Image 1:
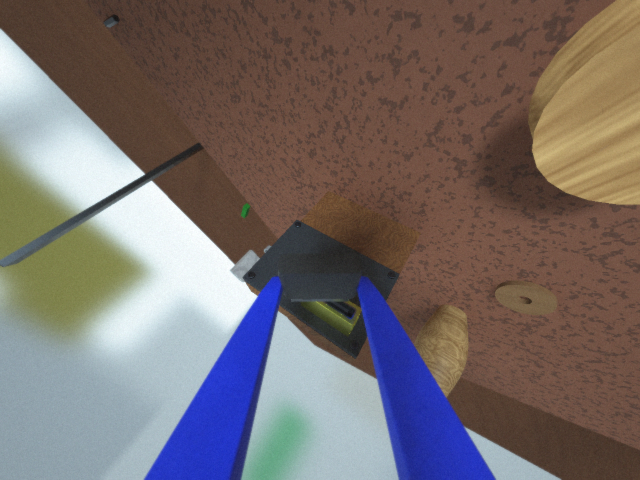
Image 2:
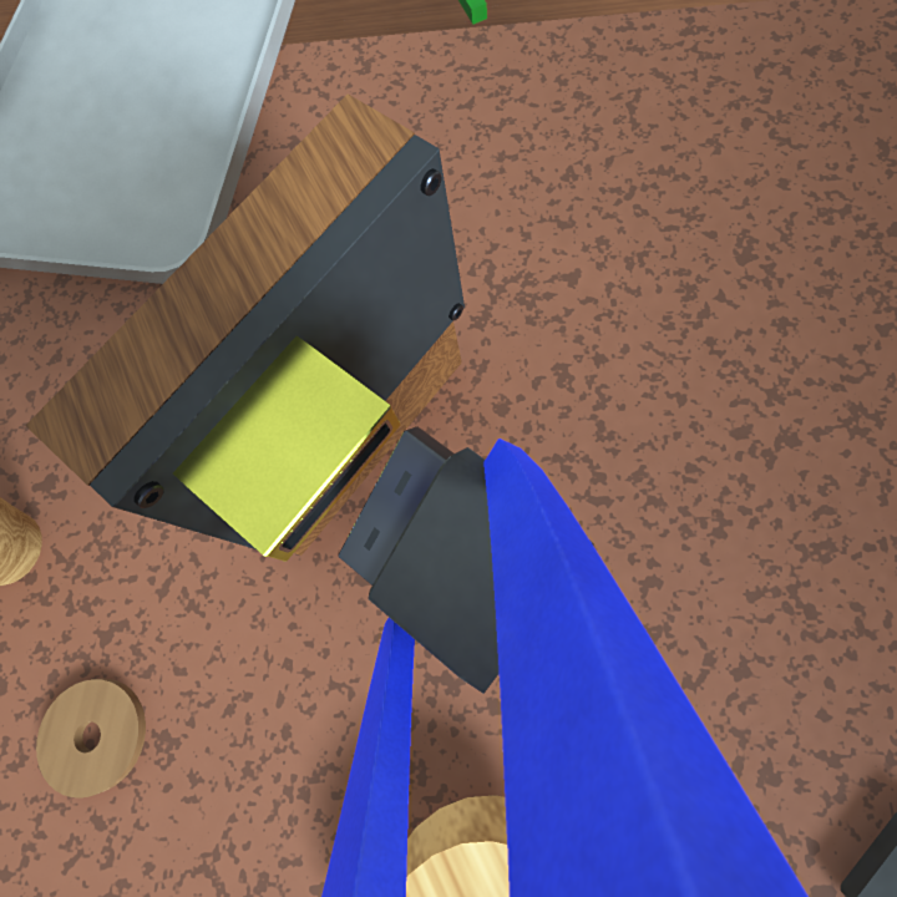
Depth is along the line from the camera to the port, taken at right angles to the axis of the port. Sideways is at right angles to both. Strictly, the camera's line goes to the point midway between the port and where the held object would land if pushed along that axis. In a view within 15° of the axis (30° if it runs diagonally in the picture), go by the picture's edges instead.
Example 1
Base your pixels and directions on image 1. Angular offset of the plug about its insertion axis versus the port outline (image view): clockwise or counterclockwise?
counterclockwise
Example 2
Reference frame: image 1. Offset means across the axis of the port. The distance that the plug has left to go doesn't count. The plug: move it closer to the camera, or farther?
Farther
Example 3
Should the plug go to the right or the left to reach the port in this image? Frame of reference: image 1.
The right
